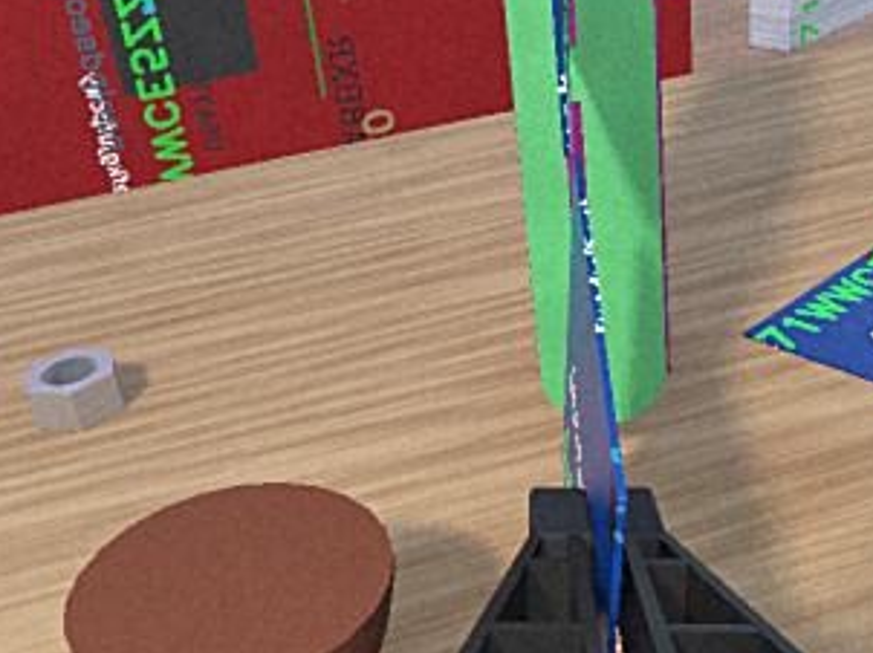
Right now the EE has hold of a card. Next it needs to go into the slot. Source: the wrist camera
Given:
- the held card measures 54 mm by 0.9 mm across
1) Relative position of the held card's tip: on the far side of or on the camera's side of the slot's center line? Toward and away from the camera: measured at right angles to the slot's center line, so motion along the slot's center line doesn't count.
camera's side
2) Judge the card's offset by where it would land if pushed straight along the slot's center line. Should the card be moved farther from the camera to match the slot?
Yes
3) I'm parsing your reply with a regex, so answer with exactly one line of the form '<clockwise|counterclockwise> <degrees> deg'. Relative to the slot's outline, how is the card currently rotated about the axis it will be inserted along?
clockwise 6.0 deg
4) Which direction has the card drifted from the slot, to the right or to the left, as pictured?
It has drifted to the left.
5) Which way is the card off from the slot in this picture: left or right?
left
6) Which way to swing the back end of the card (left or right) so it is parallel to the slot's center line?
left
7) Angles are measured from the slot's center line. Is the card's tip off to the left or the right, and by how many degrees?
The left, 2.5°
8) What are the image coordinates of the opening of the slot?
x=582, y=252
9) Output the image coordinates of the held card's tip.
x=570, y=316
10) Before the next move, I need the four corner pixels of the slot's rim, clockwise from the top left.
x=562, y=101, x=580, y=100, x=600, y=385, x=583, y=386
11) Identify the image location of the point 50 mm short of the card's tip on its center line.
x=587, y=503
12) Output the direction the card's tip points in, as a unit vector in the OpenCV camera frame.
[0.01, -0.54, 0.84]
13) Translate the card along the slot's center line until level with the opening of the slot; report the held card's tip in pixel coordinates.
x=570, y=239
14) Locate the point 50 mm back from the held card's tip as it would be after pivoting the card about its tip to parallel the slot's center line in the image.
x=571, y=503
